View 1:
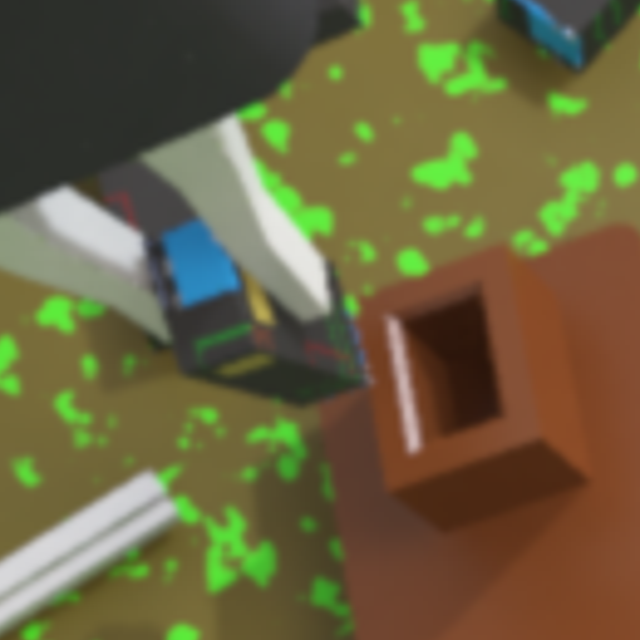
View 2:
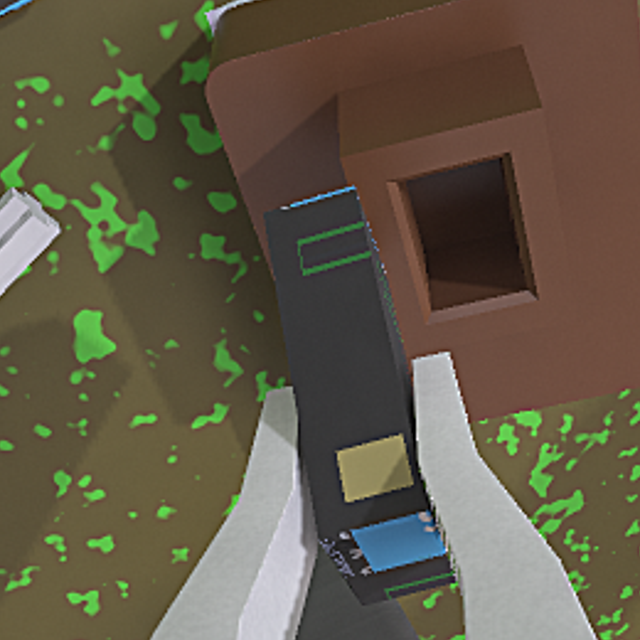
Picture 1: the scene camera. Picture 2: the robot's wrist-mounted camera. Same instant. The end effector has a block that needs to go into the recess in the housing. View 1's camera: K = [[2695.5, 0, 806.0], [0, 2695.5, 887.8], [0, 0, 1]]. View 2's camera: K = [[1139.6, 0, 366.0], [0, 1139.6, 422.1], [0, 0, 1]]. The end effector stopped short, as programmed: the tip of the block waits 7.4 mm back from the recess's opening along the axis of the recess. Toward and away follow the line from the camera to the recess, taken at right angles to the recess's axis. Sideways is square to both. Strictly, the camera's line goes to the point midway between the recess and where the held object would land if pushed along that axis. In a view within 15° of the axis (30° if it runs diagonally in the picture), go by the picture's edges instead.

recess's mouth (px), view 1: (445, 366)
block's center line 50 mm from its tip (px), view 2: (390, 551)
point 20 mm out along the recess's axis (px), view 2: (479, 319)
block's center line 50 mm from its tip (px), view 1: (201, 296)
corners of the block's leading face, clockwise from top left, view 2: (266, 211), (351, 186), (383, 276), (306, 298)
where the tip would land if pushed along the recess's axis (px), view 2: (327, 219)
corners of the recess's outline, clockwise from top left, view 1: (394, 319), (475, 289), (498, 414), (416, 443)
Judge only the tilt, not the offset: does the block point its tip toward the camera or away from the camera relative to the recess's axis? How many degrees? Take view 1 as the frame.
away, 17°
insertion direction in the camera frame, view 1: [0.33, 0.21, 0.92]
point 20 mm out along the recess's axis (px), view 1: (391, 319)
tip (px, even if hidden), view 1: (319, 336)
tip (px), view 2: (328, 245)
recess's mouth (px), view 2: (465, 243)
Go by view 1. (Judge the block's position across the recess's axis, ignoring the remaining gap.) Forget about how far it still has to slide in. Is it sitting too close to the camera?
No
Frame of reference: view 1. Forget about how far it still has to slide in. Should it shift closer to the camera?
Yes
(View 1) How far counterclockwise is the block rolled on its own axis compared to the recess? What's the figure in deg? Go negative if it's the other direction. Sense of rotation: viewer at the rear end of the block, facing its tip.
0
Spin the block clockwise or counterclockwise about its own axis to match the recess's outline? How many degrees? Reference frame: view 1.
0°
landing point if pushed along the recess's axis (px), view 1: (340, 353)
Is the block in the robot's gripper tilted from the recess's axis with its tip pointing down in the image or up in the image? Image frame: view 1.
up
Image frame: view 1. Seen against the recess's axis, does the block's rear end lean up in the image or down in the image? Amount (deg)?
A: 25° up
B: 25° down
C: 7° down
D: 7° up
C
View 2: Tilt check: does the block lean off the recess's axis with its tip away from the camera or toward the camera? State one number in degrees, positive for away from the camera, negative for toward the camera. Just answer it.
-18
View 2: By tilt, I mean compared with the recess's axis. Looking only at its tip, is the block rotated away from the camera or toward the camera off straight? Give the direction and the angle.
Toward the camera, 18°
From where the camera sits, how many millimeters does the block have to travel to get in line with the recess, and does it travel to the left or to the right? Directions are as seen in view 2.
20.6 mm, to the right
